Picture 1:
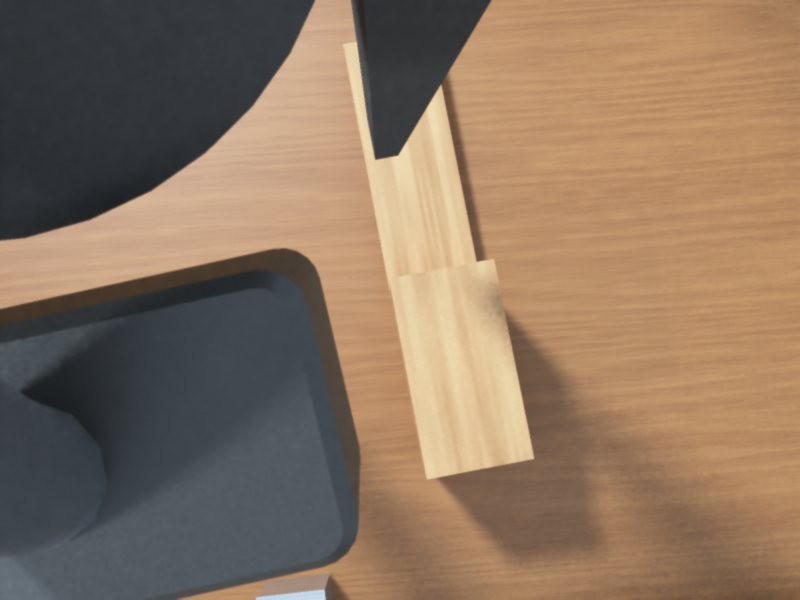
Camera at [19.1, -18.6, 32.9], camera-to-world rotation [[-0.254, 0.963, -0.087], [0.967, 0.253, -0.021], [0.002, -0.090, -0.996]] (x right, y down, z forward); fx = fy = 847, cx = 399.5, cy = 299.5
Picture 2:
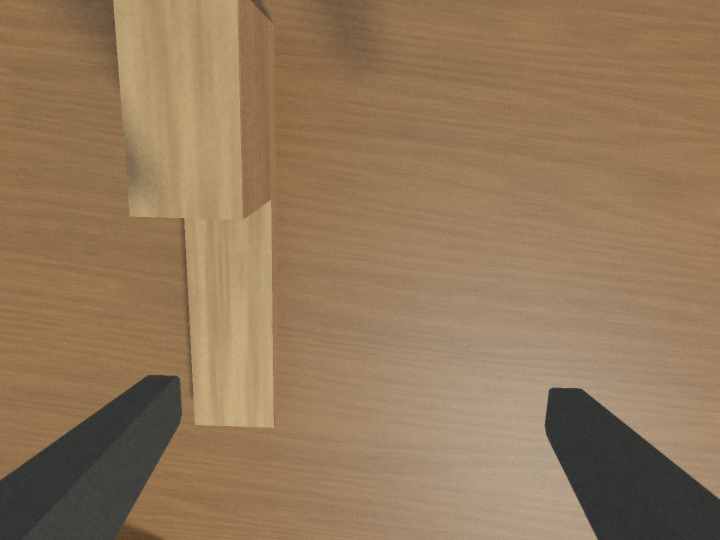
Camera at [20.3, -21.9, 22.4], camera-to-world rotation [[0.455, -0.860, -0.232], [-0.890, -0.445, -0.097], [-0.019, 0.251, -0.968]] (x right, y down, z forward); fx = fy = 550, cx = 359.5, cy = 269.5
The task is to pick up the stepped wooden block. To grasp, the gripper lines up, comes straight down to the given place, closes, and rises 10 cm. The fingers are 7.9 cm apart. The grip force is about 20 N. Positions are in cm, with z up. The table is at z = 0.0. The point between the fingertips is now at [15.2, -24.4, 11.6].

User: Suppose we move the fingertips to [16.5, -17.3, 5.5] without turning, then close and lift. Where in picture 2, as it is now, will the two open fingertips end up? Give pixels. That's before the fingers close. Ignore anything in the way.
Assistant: [53, 170] and [309, 177]

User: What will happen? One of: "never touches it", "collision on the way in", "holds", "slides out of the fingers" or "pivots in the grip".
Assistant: holds

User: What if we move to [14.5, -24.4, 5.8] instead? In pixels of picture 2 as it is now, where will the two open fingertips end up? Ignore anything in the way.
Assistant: [233, 326] and [480, 334]

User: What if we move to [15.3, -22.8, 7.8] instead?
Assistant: [177, 305] and [459, 314]

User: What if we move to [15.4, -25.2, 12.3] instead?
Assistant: [209, 418] and [596, 431]

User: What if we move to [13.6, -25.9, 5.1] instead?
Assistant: [267, 362] and [500, 369]
